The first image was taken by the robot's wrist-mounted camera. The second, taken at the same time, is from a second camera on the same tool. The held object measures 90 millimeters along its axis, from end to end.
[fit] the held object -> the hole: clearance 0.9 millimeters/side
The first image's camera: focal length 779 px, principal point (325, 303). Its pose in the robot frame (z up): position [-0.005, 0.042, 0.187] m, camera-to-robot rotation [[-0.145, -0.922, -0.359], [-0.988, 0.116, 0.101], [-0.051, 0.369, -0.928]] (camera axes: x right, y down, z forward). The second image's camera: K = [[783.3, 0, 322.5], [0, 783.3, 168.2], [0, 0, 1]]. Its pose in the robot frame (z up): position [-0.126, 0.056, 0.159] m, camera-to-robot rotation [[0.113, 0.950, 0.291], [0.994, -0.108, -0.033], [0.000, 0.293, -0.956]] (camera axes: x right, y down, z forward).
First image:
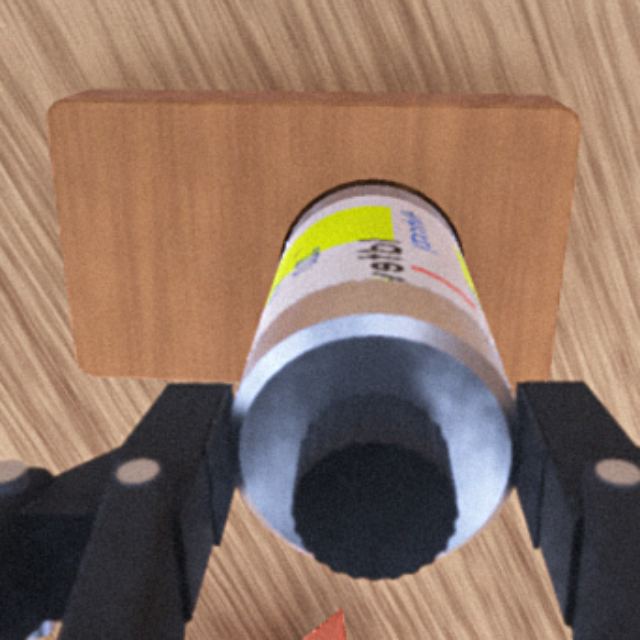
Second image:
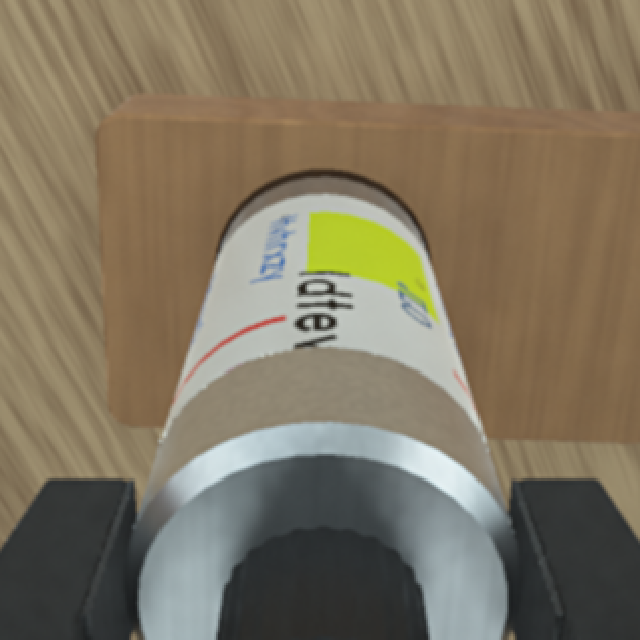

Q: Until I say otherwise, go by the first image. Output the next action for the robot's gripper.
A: It's lined up and straight, so push it straight in.
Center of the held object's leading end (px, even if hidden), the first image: (371, 270)
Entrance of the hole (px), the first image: (371, 270)
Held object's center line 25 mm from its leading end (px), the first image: (372, 311)
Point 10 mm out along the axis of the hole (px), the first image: (371, 285)
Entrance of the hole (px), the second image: (323, 271)
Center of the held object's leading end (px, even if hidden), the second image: (323, 272)
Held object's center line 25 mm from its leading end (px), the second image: (323, 337)
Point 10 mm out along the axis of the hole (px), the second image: (323, 294)
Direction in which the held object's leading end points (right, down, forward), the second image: [0.00, -0.30, 0.95]
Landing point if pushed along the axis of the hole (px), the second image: (323, 271)
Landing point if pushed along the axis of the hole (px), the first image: (371, 270)
